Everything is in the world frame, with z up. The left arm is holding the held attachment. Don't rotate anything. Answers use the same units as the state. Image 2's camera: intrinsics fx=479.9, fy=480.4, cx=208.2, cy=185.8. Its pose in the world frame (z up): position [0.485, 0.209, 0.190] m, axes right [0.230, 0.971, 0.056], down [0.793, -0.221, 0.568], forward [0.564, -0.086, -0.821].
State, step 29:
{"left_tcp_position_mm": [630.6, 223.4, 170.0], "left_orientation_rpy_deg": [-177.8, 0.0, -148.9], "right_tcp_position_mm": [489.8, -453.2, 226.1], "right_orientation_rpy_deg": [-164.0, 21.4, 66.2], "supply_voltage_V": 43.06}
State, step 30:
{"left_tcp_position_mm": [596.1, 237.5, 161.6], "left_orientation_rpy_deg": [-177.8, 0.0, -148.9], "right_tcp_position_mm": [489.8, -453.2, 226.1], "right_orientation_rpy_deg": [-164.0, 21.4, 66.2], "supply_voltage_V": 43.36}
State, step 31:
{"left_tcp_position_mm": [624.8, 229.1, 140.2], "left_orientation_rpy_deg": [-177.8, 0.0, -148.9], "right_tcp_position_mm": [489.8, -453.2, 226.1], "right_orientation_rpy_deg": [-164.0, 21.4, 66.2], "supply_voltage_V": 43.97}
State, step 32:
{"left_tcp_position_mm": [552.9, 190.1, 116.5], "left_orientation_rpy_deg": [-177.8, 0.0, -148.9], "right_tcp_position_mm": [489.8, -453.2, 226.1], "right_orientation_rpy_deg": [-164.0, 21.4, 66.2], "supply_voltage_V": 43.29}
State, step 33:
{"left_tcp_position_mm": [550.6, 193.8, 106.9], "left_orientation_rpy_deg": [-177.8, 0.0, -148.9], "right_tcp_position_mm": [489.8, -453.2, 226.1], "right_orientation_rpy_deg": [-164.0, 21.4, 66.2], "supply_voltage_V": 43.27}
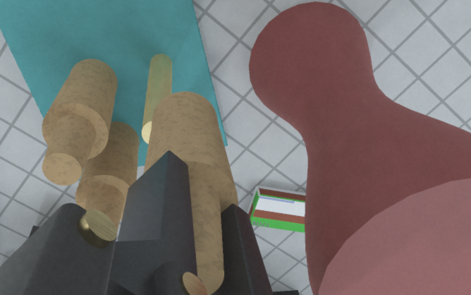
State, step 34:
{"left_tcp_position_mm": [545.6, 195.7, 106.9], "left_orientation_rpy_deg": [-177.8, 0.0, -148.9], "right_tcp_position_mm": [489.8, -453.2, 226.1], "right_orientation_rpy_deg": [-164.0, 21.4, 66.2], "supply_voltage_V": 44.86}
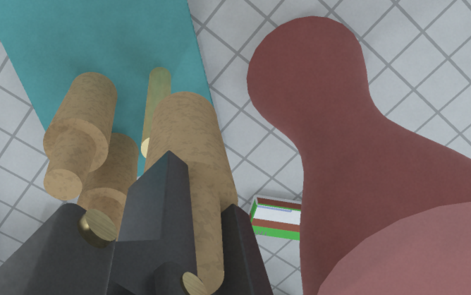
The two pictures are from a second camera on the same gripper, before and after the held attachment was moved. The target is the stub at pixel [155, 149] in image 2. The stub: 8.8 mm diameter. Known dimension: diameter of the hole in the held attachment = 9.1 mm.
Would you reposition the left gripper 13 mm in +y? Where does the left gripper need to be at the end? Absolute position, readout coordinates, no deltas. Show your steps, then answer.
Now at [545.6, 195.7, 106.9]
Move by [0.0, 13.0, 0.0]
x: 545.6 + 0.0 = 545.6
y: 195.7 + 13.0 = 208.7
z: 106.9 + 0.0 = 106.9
So: [545.6, 208.7, 106.9]

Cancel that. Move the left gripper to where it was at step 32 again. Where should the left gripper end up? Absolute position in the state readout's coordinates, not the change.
[552.9, 190.1, 116.5]
